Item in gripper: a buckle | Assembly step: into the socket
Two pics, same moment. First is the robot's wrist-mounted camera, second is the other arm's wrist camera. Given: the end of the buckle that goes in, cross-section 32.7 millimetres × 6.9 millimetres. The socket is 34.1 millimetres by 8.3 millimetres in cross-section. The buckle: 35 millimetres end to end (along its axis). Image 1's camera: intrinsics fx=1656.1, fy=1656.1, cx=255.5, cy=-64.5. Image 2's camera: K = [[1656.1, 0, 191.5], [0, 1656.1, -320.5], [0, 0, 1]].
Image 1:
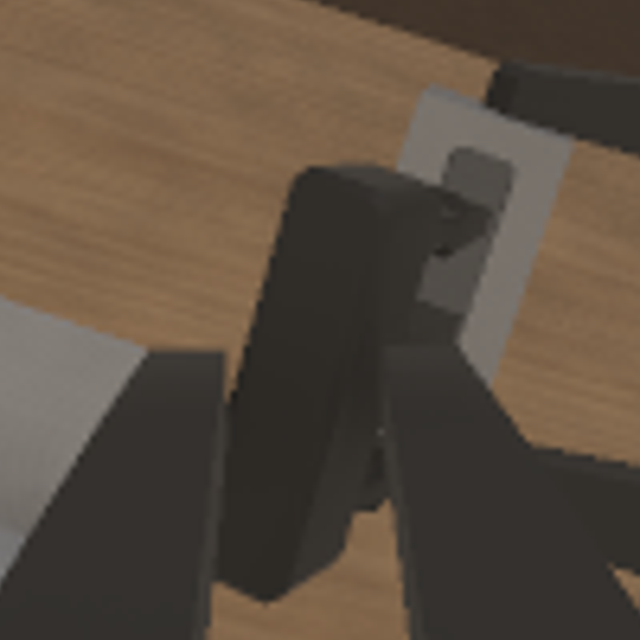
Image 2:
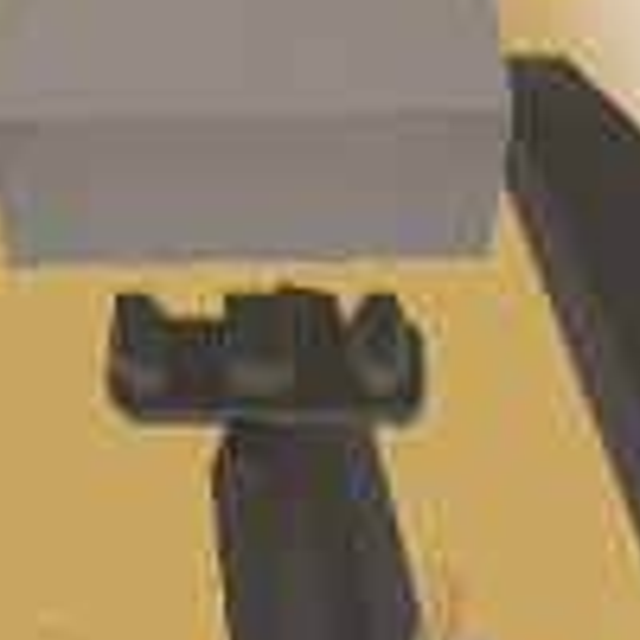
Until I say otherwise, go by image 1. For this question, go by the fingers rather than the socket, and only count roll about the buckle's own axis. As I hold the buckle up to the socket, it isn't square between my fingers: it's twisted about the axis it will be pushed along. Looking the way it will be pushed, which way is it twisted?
Clockwise
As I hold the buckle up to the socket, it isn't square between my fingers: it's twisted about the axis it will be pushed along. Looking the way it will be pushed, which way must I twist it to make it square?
Counterclockwise
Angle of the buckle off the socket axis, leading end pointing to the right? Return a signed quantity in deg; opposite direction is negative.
+16
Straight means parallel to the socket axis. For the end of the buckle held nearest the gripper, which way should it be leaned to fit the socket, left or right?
right
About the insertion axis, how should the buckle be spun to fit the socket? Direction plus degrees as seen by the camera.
CW 2°
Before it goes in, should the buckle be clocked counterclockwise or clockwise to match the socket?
clockwise
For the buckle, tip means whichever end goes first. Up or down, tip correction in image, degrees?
Up 2°
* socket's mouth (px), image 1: [441, 286]
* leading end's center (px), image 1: [423, 333]
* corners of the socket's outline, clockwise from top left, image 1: [453, 142], [519, 165], [428, 431], [364, 406]
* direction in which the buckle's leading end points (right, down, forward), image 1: [0.43, 0.09, 0.90]
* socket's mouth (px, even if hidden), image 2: [250, 166]
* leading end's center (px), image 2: [255, 325]
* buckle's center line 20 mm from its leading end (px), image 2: [263, 360]
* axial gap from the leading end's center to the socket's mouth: 30.6 mm
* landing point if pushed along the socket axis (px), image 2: [251, 166]
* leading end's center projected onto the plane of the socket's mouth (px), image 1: [440, 286]
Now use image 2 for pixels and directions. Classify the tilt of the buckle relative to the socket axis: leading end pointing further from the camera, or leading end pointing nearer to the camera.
nearer
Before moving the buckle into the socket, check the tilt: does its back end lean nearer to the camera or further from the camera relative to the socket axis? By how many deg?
further, 16°
